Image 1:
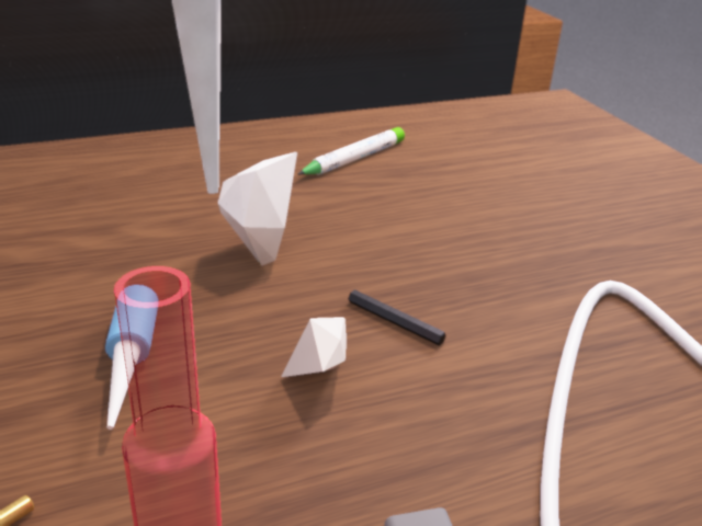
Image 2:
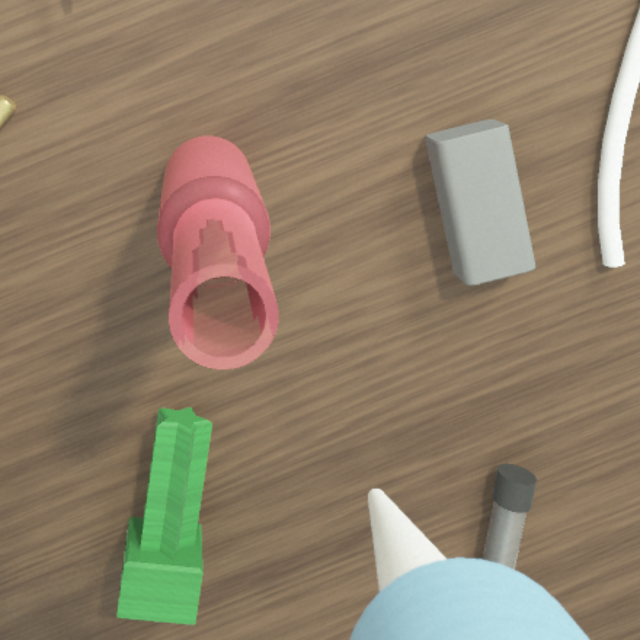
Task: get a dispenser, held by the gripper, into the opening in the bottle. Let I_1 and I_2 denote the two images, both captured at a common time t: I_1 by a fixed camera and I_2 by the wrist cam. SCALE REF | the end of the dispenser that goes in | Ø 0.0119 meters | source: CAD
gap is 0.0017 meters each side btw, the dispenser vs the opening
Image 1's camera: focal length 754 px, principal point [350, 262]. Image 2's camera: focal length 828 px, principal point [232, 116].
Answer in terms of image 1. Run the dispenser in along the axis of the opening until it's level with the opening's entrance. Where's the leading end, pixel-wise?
[220, 317]
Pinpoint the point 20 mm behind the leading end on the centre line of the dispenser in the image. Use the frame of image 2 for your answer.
[400, 548]
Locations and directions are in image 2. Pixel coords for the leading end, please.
[376, 497]
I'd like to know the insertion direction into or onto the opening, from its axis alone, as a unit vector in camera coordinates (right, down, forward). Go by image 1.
[-0.05, 0.84, 0.53]
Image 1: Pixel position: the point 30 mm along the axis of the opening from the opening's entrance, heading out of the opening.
[141, 186]
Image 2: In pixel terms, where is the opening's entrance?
[223, 317]
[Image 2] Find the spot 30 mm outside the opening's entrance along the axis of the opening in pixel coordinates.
[232, 393]
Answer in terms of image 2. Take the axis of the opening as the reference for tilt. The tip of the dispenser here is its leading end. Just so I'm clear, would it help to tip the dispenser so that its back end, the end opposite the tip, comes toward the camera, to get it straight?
No
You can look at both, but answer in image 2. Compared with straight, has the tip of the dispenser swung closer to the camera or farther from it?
farther
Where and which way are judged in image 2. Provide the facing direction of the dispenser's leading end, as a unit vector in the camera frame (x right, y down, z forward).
[0.03, 0.15, 0.99]
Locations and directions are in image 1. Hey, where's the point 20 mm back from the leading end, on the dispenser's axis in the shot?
[205, 103]
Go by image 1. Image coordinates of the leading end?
[213, 192]
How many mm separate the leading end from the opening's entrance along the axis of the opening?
36 mm
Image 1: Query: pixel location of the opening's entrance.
[152, 286]
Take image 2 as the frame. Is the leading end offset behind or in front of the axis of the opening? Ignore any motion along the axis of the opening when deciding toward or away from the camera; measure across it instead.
behind
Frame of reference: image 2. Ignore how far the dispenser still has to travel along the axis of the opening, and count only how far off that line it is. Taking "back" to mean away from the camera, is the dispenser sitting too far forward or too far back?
too far back
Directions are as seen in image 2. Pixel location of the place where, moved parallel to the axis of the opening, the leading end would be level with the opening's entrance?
[332, 383]
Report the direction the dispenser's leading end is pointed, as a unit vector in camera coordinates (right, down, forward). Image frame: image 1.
[0.03, 0.96, 0.28]
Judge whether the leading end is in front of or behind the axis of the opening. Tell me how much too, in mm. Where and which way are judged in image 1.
17 mm in front
